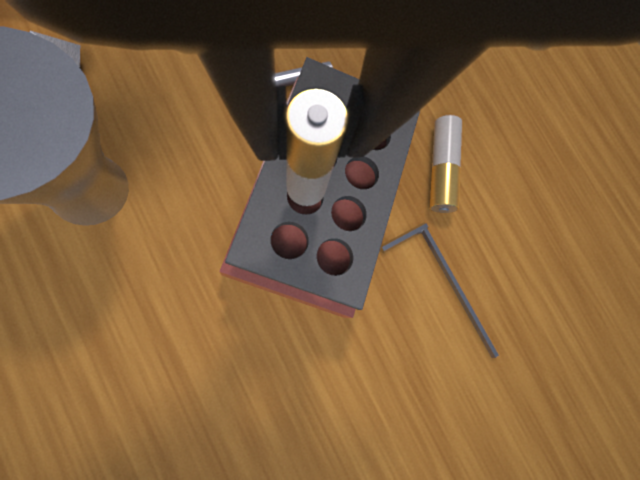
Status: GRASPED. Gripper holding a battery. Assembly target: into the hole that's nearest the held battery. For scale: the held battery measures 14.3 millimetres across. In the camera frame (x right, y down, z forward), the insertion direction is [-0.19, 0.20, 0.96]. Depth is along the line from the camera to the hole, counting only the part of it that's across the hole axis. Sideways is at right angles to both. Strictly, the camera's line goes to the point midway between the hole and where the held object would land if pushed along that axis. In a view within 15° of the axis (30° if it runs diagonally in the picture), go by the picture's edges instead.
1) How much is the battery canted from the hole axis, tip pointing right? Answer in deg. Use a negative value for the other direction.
+5.2
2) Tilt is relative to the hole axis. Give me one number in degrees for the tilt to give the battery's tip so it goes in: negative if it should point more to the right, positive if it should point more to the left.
+5.2°
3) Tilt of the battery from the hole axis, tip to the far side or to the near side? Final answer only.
Far side
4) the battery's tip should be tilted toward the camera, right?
yes
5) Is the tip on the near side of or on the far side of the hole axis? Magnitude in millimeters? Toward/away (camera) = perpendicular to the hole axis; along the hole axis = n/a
Near side, 1.4 mm
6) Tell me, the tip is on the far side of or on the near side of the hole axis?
Near side
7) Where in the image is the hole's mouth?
[305, 196]
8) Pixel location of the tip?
[306, 187]
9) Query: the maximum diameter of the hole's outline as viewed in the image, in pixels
37 px
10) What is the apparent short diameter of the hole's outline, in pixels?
35 px
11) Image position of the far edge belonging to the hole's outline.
[312, 181]
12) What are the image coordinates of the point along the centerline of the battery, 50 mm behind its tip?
[317, 116]
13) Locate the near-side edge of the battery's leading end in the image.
[298, 204]
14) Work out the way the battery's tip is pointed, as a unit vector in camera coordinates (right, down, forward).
[-0.09, 0.19, 0.98]
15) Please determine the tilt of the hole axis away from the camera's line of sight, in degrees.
20.0°
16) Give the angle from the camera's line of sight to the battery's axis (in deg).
19.3°
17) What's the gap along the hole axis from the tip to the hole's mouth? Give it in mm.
13.4 mm
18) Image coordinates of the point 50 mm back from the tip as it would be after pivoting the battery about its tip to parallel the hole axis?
[339, 116]
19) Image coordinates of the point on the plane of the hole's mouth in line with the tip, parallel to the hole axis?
[301, 198]
